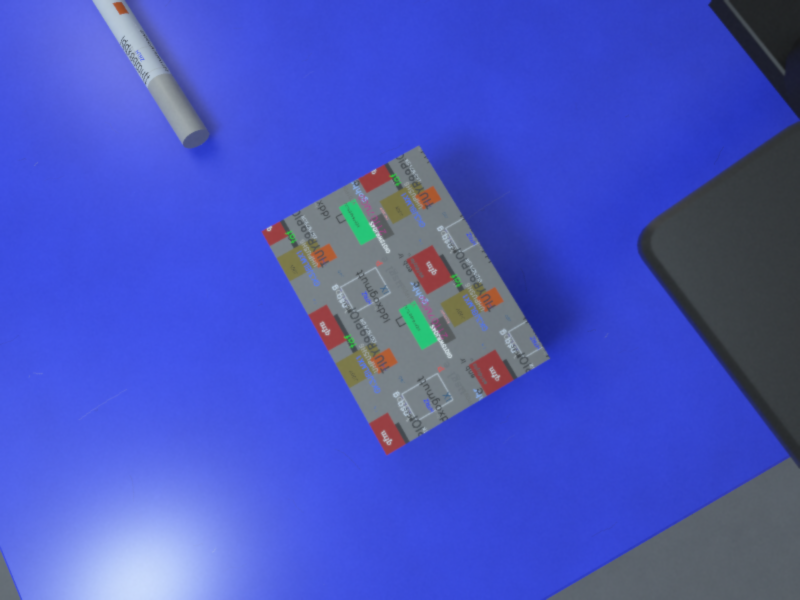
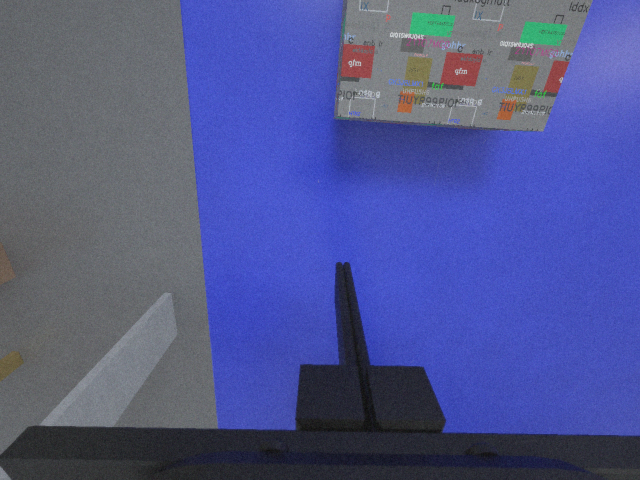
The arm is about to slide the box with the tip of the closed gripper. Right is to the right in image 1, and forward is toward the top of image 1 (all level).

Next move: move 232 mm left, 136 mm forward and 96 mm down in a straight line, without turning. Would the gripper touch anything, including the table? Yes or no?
No
